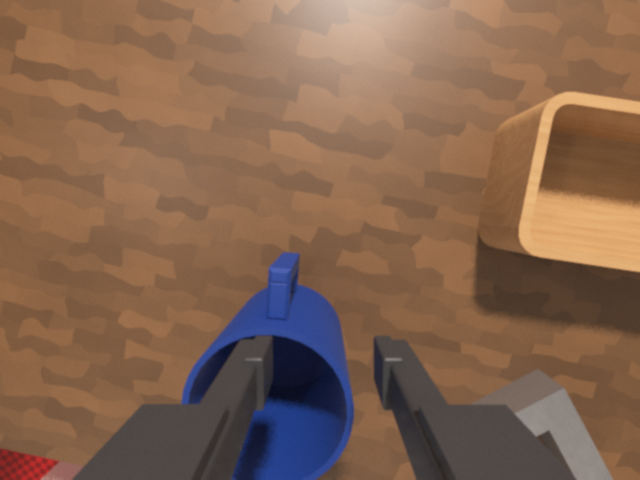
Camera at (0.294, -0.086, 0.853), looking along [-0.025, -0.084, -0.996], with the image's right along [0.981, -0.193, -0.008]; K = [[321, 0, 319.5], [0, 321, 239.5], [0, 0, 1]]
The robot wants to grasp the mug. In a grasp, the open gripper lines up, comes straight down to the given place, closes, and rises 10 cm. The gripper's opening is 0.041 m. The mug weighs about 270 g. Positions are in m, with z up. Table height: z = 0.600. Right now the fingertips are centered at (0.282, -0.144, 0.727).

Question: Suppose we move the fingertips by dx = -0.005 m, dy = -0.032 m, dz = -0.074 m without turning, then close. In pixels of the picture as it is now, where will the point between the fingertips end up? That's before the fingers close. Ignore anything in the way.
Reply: (325, 352)

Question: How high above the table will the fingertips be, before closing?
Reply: 0.052 m

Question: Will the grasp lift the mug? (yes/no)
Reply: yes

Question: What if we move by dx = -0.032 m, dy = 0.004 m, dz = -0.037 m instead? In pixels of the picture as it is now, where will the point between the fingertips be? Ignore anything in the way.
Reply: (262, 329)

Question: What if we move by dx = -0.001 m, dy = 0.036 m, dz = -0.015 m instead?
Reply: (304, 266)

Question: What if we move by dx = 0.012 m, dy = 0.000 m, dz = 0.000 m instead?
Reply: (352, 351)

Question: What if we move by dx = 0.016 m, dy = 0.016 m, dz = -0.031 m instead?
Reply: (349, 293)
